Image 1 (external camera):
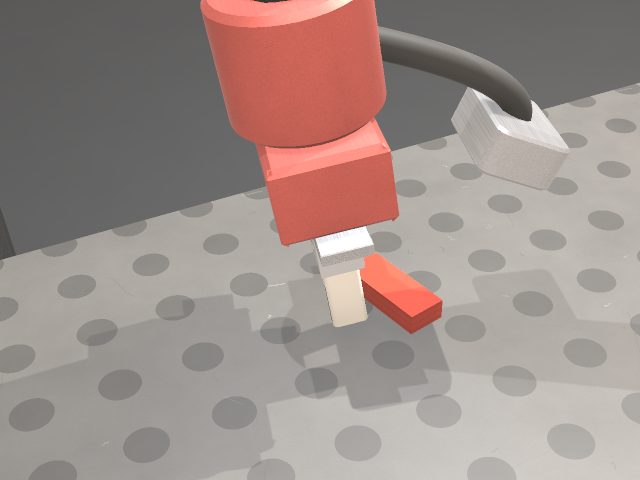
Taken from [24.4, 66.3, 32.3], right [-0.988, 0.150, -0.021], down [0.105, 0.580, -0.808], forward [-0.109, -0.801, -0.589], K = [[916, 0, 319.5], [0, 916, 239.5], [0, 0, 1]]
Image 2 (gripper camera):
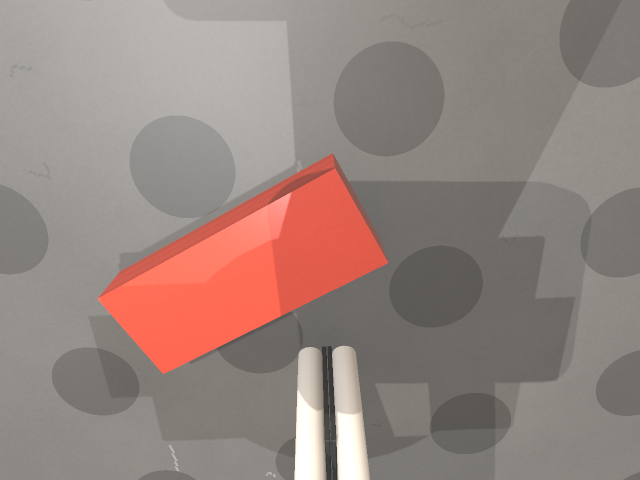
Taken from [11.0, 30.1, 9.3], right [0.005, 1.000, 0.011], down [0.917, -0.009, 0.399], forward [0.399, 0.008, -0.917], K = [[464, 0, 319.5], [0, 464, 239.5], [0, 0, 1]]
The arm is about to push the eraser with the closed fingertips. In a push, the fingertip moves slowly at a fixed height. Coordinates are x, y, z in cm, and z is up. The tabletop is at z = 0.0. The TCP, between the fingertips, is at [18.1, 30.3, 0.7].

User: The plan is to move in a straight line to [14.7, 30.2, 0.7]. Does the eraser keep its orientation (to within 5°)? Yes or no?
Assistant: No

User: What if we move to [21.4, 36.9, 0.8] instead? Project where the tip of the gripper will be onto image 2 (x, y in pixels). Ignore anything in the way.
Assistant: [580, 475]

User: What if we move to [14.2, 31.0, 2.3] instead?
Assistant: [372, 246]

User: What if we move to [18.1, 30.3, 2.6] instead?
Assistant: [330, 438]
